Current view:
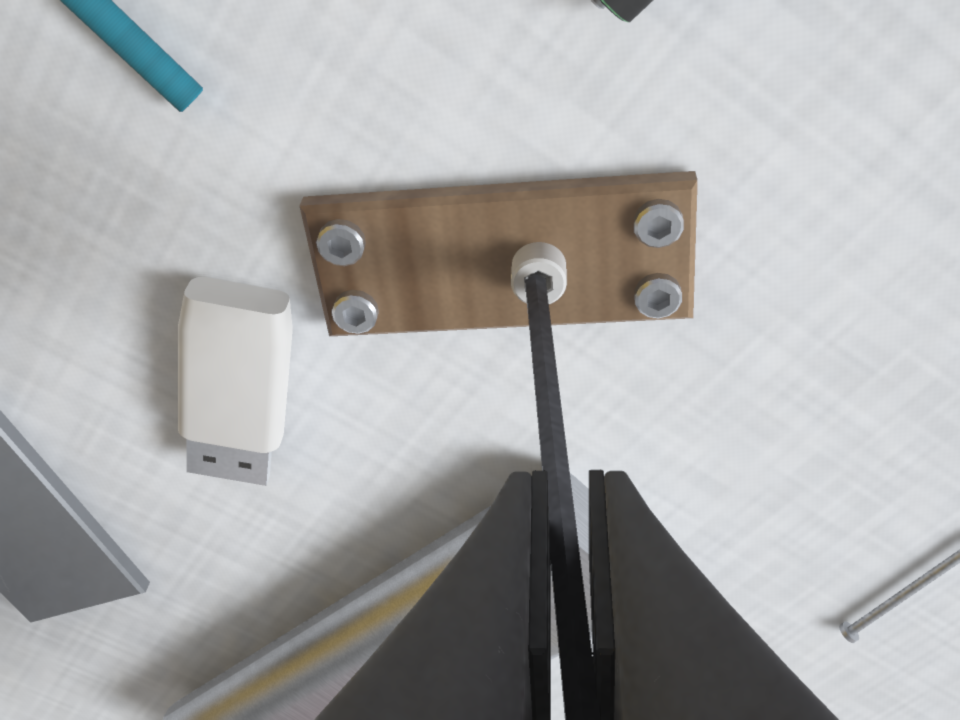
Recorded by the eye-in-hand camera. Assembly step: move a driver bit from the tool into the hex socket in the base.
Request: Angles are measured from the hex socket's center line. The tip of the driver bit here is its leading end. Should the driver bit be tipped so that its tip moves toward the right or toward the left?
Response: Its tip should move toward the right.

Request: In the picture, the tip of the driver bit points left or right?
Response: left
